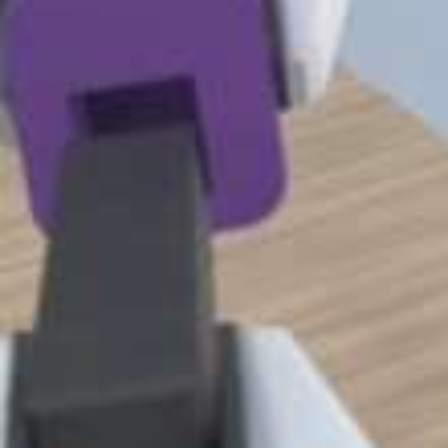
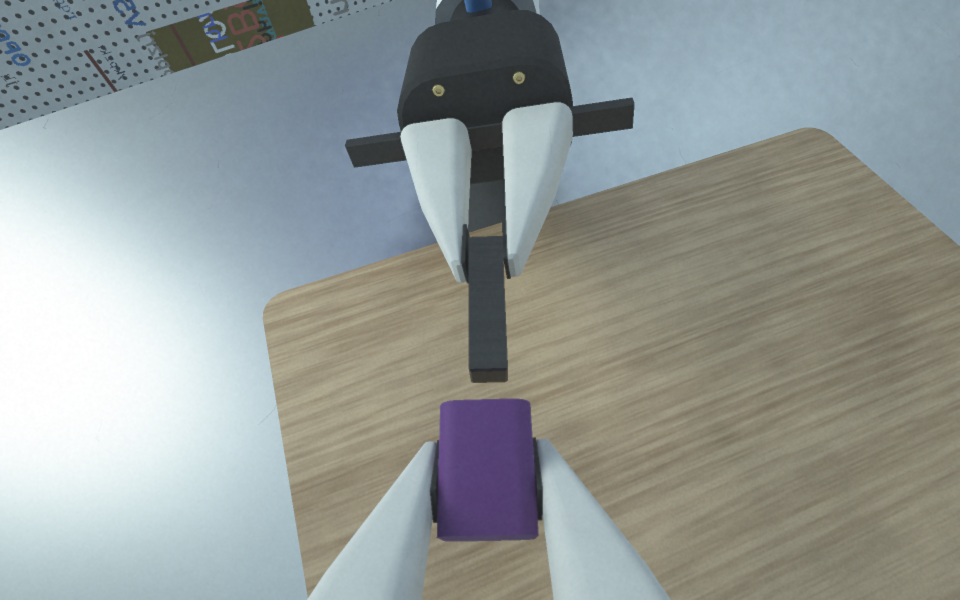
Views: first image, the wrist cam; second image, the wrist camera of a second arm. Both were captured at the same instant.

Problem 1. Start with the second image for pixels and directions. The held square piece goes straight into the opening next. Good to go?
Yes. It's lined up and straight, so slide it straight in.

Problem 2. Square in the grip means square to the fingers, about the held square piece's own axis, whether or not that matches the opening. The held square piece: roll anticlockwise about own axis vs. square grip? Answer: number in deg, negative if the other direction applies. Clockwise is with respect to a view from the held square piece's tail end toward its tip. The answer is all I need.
7

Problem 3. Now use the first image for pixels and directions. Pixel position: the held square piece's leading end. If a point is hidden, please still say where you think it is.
(137,191)

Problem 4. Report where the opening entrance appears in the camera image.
(139,144)

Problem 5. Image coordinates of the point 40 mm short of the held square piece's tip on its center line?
(128,413)

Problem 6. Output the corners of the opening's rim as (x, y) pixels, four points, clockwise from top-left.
(65,94), (193,74), (213,194), (87,213)

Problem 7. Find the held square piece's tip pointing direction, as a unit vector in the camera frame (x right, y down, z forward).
[-0.01, -0.22, 0.98]

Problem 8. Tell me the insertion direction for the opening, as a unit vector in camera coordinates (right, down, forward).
[-0.01, -0.22, 0.97]

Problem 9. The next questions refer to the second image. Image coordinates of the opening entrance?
(489,415)

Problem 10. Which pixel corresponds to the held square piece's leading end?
(488,377)

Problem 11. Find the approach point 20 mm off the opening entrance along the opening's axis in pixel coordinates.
(488,351)

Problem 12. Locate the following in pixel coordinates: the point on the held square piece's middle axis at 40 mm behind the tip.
(486,264)

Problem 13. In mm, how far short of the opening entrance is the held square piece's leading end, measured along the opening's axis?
11.7 mm

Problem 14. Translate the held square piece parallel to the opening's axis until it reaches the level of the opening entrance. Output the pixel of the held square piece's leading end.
(489,415)

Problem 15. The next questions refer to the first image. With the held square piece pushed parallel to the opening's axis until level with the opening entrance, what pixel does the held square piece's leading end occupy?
(139,143)
